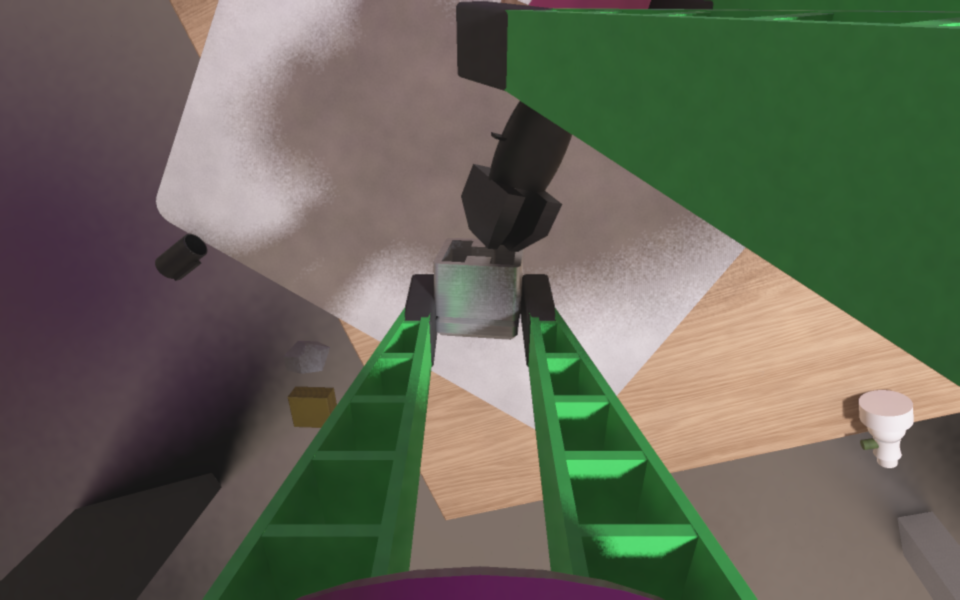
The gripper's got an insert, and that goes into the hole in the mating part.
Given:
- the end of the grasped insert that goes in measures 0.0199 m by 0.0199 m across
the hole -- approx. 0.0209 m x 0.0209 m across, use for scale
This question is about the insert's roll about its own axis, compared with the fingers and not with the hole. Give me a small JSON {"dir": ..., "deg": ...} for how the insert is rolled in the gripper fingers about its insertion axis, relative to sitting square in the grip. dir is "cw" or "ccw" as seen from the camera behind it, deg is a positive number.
{"dir": "cw", "deg": 3}
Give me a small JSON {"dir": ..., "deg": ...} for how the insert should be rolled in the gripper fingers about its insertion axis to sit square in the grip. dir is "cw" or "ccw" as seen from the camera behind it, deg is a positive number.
{"dir": "ccw", "deg": 3}
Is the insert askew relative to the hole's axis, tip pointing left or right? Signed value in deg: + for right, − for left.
-20
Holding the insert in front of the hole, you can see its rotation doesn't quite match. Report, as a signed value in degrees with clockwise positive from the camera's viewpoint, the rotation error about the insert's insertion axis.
-38 degrees
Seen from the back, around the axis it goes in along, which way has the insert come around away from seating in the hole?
Counterclockwise
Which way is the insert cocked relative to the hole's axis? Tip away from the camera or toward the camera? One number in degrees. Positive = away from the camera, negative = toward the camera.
4
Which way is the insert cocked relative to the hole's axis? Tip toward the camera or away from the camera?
away
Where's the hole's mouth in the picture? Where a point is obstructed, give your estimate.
(481, 251)
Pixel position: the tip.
(493, 240)
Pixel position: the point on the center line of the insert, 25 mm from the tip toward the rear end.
(526, 163)
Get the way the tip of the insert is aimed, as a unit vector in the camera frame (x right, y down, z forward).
[-0.36, 0.82, 0.44]
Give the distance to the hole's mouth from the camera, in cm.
17.4 cm
